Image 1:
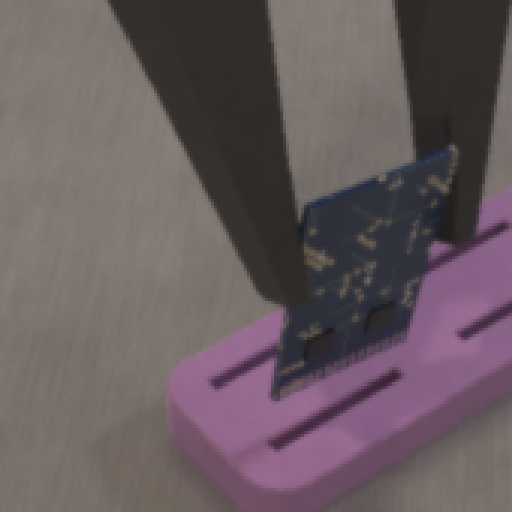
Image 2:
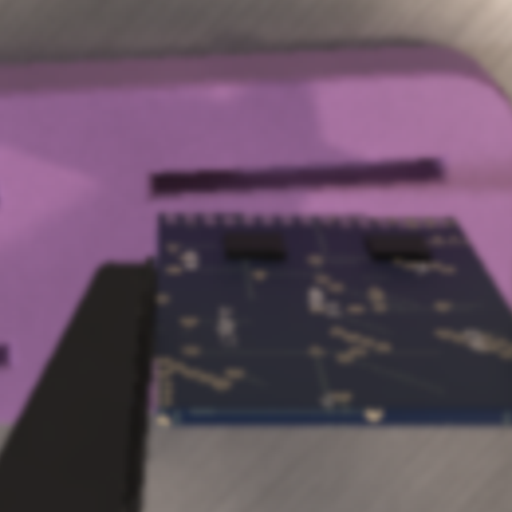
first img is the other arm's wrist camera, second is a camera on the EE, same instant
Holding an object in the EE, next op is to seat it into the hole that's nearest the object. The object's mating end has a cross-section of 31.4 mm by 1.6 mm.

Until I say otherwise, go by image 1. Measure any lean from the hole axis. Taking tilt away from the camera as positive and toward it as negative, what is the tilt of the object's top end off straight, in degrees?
-2°
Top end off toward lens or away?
toward
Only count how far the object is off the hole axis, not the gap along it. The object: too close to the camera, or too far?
Too far
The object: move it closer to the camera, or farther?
Closer
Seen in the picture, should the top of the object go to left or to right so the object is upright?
left
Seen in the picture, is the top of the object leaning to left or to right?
right
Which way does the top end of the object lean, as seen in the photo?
Right
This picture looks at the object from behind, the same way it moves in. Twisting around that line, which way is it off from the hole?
Clockwise.
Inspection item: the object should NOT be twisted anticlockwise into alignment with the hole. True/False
False
